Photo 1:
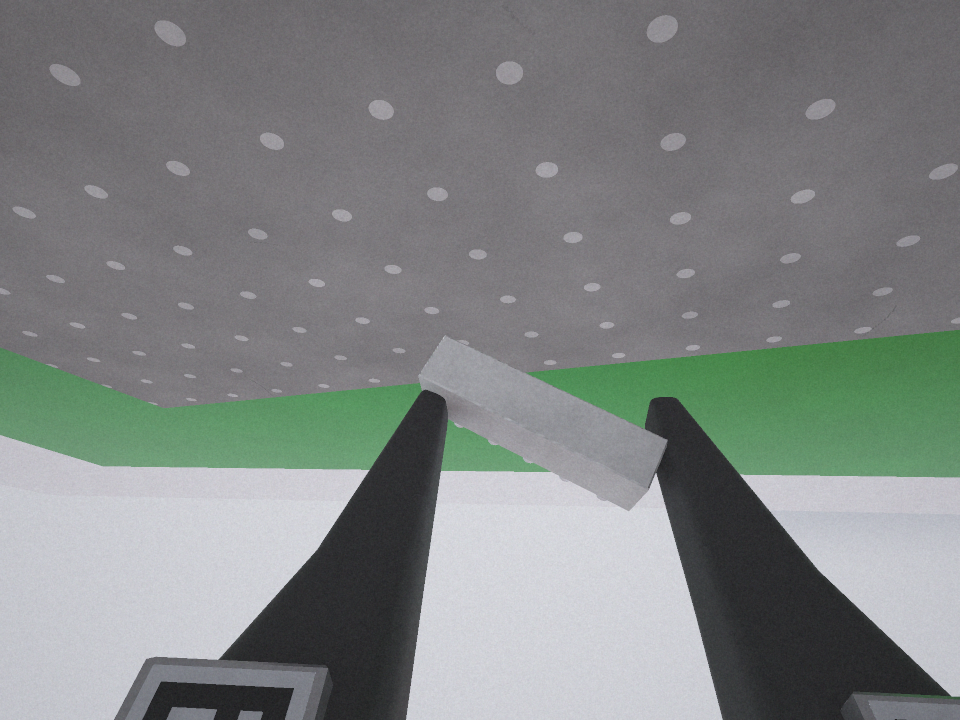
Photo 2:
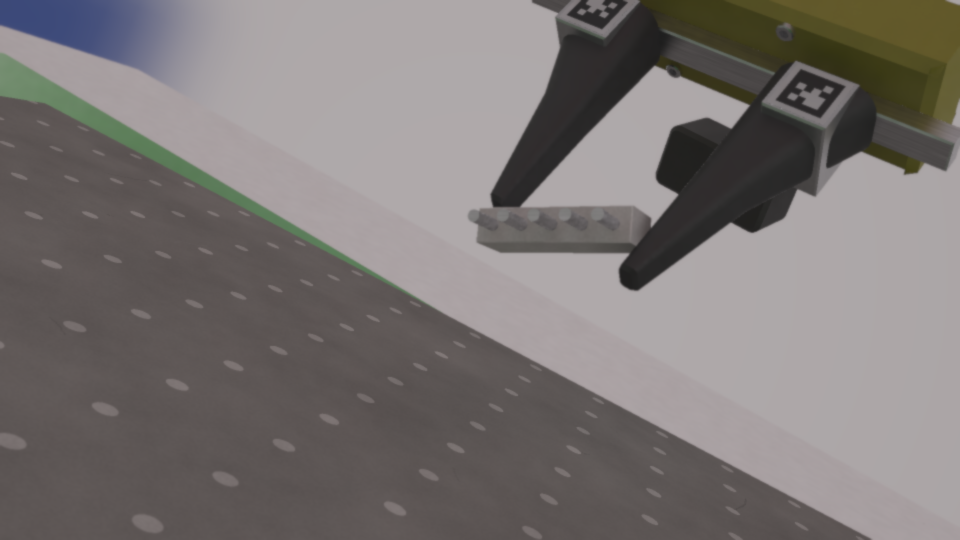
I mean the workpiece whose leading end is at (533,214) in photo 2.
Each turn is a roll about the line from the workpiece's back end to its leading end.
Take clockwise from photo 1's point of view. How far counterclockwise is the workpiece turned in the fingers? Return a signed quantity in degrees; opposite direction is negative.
-26
